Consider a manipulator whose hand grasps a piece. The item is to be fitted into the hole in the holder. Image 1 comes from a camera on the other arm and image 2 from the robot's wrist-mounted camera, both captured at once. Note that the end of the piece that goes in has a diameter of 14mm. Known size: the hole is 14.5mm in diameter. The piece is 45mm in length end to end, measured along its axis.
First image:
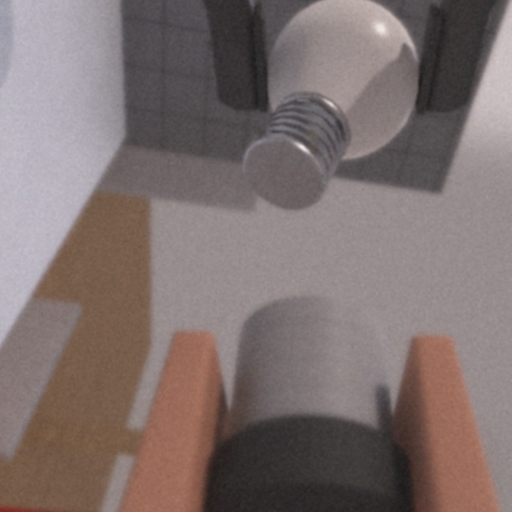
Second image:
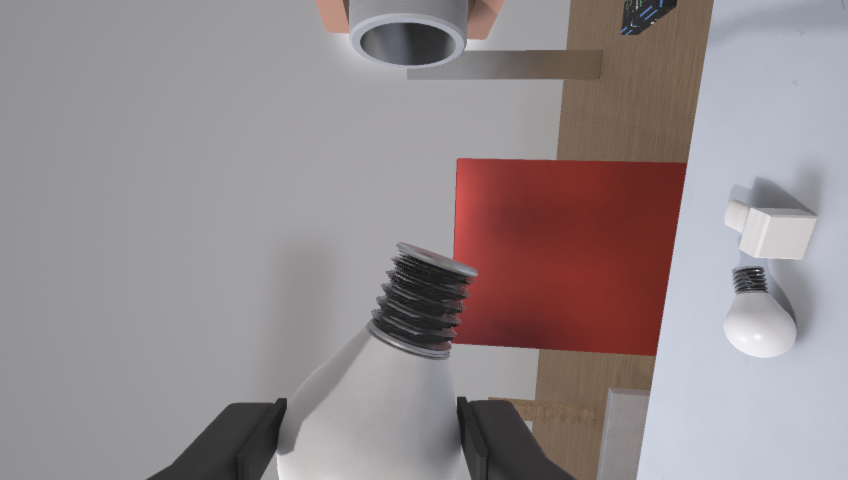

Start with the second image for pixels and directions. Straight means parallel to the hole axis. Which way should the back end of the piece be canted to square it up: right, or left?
It should be canted right.
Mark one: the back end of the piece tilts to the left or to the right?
left
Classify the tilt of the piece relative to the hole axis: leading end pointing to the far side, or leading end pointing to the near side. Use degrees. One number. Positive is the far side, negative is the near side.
0.4
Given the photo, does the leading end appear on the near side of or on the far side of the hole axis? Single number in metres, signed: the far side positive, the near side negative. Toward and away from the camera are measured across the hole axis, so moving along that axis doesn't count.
0.0006
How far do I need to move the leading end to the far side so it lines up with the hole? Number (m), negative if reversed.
-0.0006
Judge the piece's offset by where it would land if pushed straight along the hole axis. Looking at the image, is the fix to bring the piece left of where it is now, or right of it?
The fix is to bring it left.
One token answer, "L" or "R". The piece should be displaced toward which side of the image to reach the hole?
L
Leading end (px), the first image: (281, 177)
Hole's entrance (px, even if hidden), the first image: (312, 340)
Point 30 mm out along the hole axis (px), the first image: (314, 183)
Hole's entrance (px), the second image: (408, 46)
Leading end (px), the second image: (438, 255)
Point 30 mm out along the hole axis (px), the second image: (405, 244)
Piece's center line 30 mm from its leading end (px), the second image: (373, 434)
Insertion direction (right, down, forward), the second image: [0.02, -1.00, -0.04]
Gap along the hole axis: 0.0317 m
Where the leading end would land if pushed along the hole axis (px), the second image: (442, 48)
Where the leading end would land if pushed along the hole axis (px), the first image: (269, 340)
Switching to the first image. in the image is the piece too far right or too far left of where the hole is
too far left
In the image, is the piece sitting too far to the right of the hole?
No
